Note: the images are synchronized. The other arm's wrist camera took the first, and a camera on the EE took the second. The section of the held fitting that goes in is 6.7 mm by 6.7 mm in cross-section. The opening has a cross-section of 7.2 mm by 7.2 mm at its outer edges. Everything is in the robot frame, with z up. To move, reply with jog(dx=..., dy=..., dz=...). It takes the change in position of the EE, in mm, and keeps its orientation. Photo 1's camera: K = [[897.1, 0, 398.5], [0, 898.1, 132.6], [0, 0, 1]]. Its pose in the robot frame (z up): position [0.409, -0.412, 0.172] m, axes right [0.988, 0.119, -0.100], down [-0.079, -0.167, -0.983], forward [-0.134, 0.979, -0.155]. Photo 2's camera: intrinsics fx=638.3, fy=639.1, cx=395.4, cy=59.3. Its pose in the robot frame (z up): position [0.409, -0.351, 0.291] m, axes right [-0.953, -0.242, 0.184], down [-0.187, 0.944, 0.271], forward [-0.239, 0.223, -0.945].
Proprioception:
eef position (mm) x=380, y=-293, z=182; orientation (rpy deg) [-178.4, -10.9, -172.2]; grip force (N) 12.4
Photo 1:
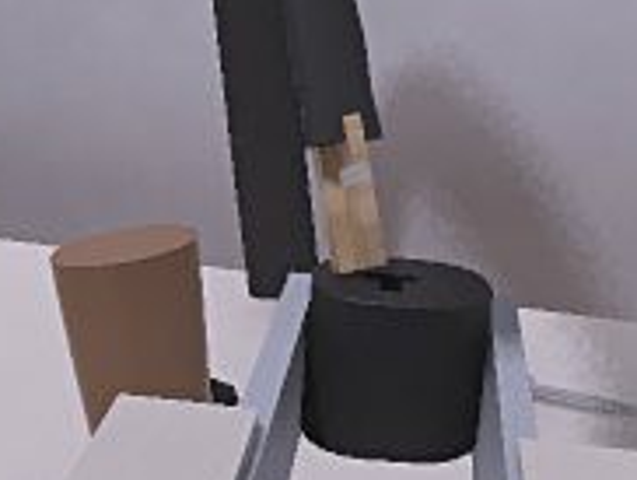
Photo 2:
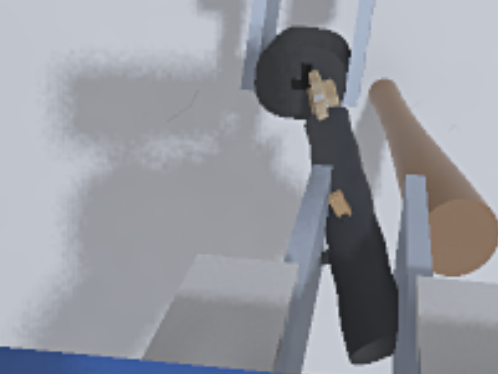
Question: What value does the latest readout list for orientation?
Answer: [-178.4, -10.9, -172.2]
